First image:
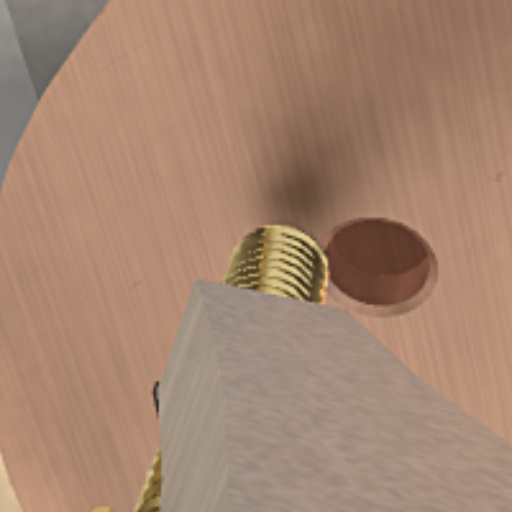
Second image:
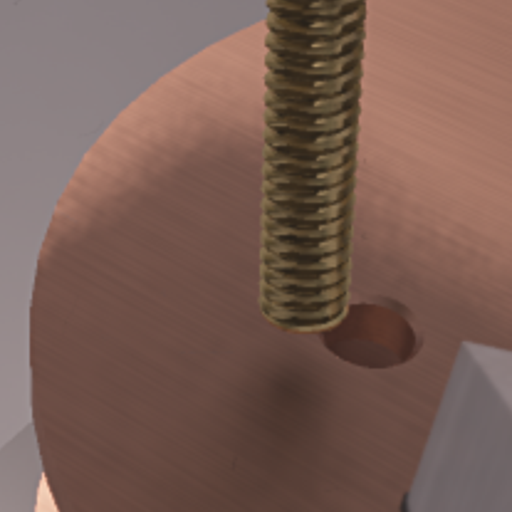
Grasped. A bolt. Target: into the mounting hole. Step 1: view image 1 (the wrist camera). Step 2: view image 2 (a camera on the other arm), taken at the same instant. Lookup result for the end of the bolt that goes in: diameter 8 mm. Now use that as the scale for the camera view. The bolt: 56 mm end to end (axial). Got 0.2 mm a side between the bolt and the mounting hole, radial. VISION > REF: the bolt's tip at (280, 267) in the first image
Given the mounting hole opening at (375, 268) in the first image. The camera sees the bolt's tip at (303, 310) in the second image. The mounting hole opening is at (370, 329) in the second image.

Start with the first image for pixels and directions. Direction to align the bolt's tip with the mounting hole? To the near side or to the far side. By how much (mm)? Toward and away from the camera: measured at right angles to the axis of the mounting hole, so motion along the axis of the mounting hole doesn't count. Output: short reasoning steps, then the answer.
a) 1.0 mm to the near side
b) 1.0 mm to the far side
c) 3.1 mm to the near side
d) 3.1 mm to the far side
The first image: tip at (280, 267), mounting hole at (375, 268)
The second image: tip at (303, 310), mounting hole at (370, 329)
Let g be the gap along the axis, d the offset away from the first image's camera, and s the offset to the right in the first image
s ≈ -7.4 mm
In the first image it looks 1.4 mm out along the axis: 0.55 g + 0.84 d + 0.05 s = 1.4
In the second image it looks 0.5 mm out along the axis: 0.73 g - 0.49 d + 0.47 s = 0.5
Solving: g = 4.8 mm, d = -1.0 mm
=> b

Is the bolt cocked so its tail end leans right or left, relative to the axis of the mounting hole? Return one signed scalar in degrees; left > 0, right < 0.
-1

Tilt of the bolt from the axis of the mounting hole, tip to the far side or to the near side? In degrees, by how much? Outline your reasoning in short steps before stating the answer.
If it were straight, the bolt would be seen about 34° from end-on
It's seen about 24° from end-on
Its tail end leans 34 - 24 = 10° to the near side, so its tip points to the far side
=> 10° to the far side
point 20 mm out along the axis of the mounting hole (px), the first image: (347, 420)
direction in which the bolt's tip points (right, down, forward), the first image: [0.33, -0.31, 0.89]
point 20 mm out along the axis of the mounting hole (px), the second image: (406, 156)
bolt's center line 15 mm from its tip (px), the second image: (309, 161)
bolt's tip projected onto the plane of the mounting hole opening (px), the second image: (297, 349)
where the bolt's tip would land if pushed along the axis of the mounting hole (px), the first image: (289, 236)

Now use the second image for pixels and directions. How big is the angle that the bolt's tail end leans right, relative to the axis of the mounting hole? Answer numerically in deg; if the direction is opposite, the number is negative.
-6

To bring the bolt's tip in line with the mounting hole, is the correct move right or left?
right
